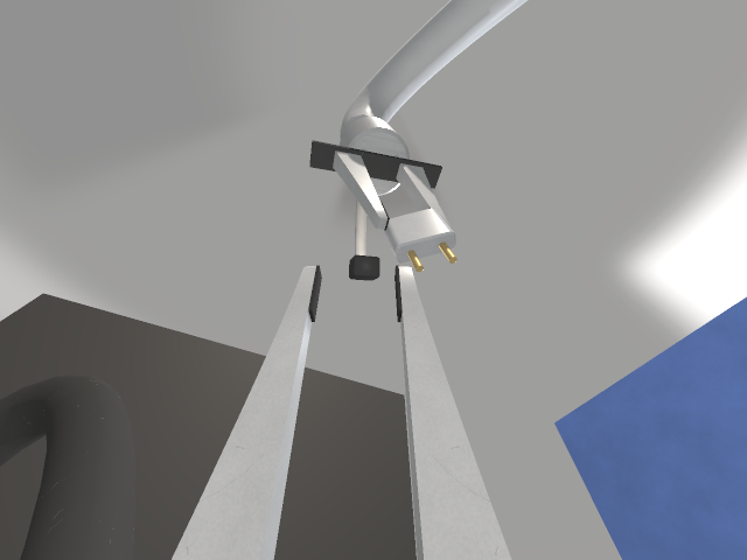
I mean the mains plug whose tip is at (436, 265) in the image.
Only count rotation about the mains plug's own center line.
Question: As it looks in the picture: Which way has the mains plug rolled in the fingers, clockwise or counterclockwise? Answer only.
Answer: counterclockwise
